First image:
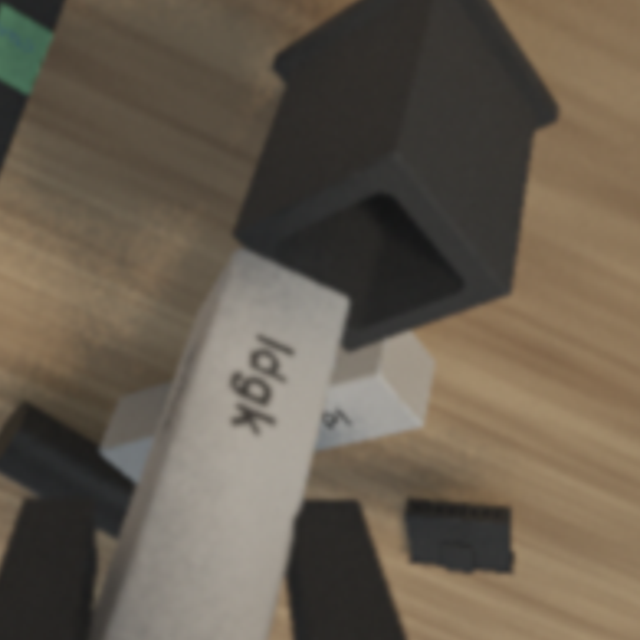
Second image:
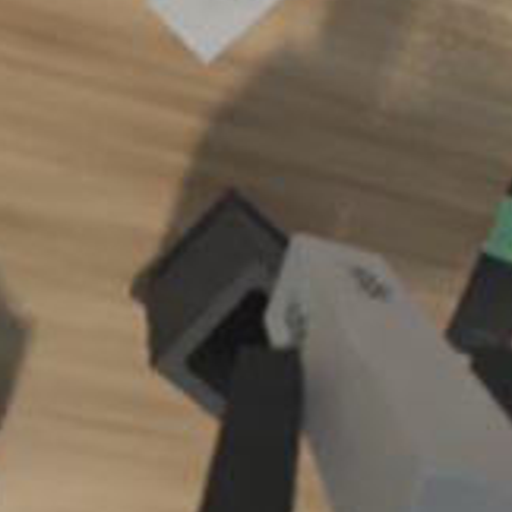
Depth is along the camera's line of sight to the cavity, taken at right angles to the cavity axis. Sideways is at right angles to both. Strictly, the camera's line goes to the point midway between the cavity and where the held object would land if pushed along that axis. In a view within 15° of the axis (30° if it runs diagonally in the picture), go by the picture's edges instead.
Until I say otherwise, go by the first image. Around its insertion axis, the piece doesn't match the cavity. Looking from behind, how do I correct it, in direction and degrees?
Clockwise by 26°
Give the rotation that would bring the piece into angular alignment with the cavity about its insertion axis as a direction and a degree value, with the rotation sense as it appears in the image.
clockwise 26 deg
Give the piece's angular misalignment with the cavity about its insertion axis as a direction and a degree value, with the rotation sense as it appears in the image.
anticlockwise 26 deg
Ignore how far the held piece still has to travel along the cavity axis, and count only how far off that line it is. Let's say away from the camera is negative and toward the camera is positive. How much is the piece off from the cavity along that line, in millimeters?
-11.4 mm
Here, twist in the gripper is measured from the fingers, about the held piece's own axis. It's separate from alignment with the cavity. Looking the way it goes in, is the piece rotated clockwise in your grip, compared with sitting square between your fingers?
Yes
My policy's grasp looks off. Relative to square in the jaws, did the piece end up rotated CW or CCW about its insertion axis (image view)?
CW
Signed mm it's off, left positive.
10.3 mm
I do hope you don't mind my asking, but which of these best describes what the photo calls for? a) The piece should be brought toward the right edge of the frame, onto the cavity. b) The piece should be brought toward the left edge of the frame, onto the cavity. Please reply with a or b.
a
